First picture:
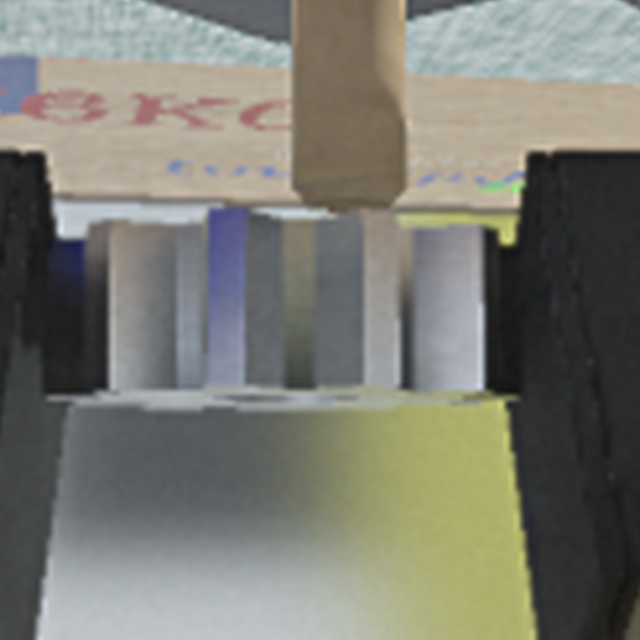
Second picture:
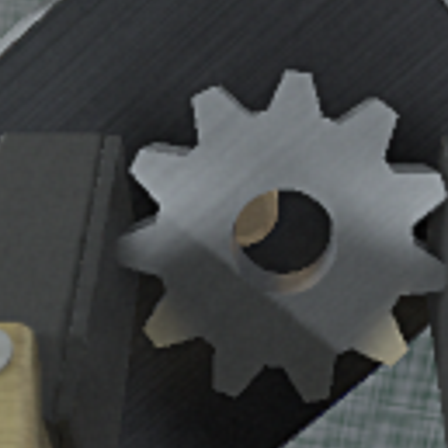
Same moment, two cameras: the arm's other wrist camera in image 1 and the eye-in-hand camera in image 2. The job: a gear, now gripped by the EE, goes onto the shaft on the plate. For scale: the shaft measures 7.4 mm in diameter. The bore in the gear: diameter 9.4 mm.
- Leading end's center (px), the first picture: [283, 248]
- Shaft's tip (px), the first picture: [350, 206]
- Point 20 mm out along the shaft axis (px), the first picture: [351, 519]
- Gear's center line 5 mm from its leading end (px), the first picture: [283, 327]
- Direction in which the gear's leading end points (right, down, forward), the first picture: [0.00, -0.99, 0.11]
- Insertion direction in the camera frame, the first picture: [0.00, -0.99, 0.11]
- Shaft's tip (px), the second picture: [240, 210]
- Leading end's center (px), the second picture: [283, 226]
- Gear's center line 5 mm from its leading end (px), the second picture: [283, 234]
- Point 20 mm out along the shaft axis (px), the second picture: [230, 241]
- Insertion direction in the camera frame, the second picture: [0.00, -0.16, 0.99]
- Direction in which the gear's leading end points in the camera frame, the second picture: [0.00, -0.16, 0.99]
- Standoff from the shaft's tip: 3.0 mm
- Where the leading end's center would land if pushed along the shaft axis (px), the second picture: [283, 222]
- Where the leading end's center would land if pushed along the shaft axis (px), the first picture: [283, 202]
